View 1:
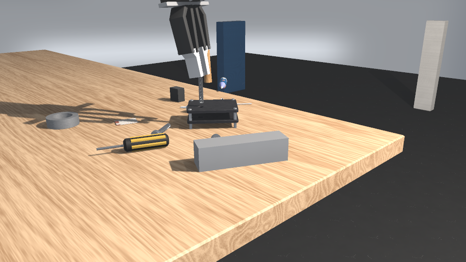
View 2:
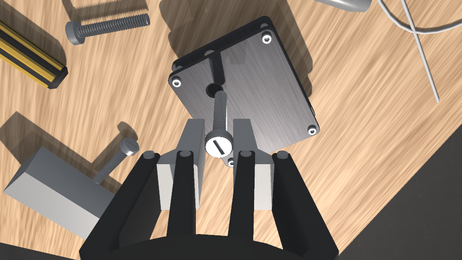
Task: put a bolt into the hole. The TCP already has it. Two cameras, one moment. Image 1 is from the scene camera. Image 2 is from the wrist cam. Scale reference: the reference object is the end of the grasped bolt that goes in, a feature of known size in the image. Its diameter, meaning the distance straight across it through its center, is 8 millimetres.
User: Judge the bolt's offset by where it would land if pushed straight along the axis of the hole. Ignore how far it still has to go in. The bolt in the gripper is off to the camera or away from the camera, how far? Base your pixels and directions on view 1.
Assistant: Away from the camera, 3.7 mm.
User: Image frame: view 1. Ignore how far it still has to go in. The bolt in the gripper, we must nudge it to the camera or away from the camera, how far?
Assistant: To the camera, 3.7 mm.
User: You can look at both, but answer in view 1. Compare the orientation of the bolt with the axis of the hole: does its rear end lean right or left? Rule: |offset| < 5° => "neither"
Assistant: neither
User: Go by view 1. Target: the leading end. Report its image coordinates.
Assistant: [201, 102]
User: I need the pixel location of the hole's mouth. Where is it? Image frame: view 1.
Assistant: [200, 106]
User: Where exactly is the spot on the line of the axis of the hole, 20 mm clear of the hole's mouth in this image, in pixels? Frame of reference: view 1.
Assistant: [199, 95]
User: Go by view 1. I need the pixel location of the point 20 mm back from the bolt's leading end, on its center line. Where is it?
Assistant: [200, 91]
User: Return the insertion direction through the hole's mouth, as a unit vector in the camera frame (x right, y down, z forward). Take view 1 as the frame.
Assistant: [0.01, 0.95, 0.32]
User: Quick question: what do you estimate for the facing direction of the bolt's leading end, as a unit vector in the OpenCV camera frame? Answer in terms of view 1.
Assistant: [0.01, 0.95, 0.32]
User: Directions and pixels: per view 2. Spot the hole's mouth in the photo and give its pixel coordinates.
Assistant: [214, 90]
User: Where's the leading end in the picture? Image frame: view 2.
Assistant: [221, 95]
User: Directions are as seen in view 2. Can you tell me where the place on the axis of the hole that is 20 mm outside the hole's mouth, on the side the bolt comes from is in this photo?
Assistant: [213, 107]
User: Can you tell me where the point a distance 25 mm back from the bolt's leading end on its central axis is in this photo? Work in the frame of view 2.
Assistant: [220, 117]
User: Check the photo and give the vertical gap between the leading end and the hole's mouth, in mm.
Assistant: 6.4
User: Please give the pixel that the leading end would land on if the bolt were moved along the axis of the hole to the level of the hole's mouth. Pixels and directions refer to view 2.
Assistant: [221, 90]
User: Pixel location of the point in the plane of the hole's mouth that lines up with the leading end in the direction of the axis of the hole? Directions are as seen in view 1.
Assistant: [201, 106]
